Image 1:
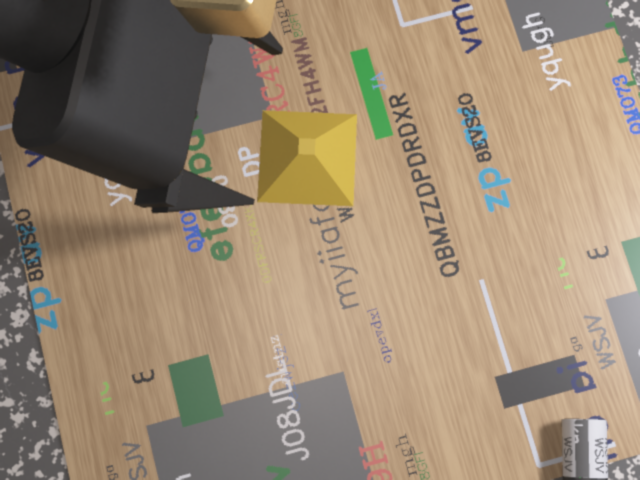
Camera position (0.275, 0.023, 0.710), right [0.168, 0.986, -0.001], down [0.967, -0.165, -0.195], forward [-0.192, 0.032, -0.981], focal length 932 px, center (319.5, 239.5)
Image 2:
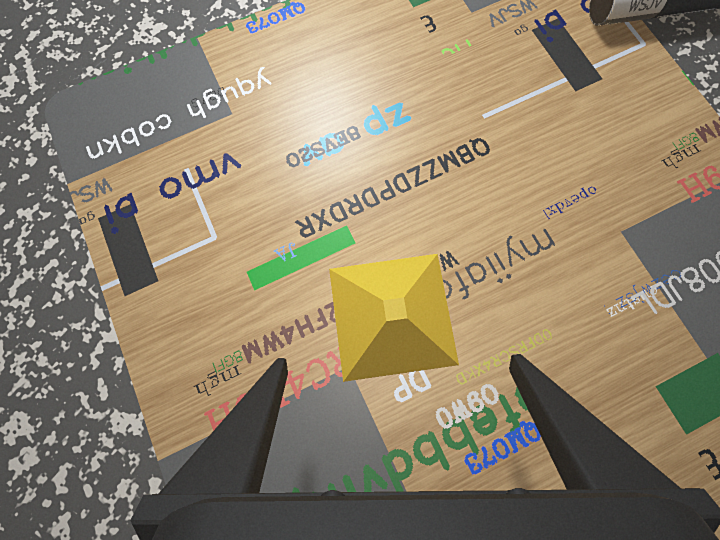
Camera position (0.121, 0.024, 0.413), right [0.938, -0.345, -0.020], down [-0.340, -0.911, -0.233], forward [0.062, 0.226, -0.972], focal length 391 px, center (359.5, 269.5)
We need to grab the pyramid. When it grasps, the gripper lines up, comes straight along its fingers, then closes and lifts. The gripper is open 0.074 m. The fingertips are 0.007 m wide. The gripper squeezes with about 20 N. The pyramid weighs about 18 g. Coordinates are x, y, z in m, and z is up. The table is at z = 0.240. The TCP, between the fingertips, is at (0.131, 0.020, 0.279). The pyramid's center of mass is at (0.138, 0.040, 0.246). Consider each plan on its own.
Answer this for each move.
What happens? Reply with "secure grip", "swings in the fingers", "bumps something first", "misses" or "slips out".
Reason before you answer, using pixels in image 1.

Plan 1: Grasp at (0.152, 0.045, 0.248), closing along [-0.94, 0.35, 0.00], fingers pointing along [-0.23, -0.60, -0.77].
Open fingertips: (309, 246) and (336, 109)
Their height above the table: 0.008 m
Way in: clear.
The fingers overlap it by 0.006 m from their tips.
They meet a corner or a slope.
That's too steep for friction to hold.
Answer: slips out

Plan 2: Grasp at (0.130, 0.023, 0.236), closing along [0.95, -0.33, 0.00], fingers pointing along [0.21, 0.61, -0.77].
Open fingertips: (260, 217) and (285, 84)
Their height above the table: -0.004 m
Way in: a finger hits the table at (272, 76).
Answer: bumps something first
